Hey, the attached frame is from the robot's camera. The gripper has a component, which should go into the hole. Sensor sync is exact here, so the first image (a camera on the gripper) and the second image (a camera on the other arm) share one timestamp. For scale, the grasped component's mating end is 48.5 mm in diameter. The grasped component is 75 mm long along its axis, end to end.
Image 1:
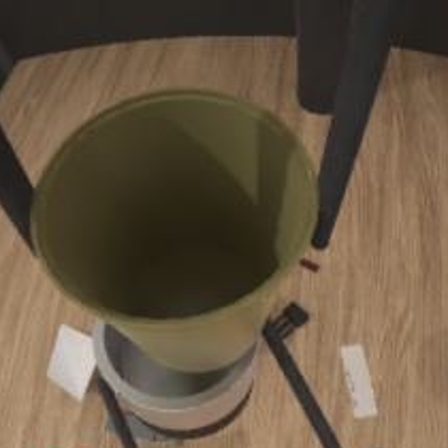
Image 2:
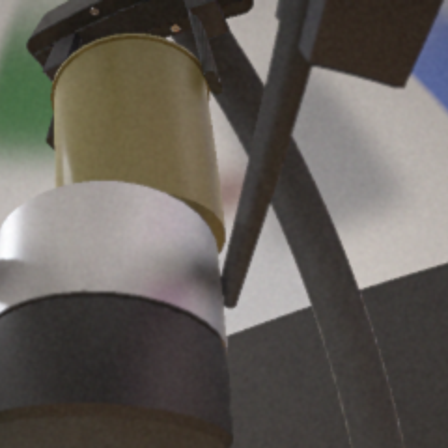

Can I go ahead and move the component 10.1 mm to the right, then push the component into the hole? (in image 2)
Not yet. That move goes the wrong way. Swing the component's back end 4 deg to the right and 7 deg further from the camera, pivoting on its tip. Shift the component 10.1 mm to the left. Then push it straight in.
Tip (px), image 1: (196, 304)
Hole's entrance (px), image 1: (174, 328)
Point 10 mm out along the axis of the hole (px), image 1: (171, 316)
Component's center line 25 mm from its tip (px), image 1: (190, 278)
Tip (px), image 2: (142, 246)
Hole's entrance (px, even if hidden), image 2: (105, 263)
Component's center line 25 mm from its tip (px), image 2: (137, 184)
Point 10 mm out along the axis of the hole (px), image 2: (107, 237)
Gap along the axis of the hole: 7.3 mm
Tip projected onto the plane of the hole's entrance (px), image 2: (142, 265)
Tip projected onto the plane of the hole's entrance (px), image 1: (198, 313)
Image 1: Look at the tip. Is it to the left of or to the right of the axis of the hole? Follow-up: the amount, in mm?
9.5 mm right
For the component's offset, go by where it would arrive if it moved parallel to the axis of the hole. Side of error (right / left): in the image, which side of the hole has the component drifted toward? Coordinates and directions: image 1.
Right
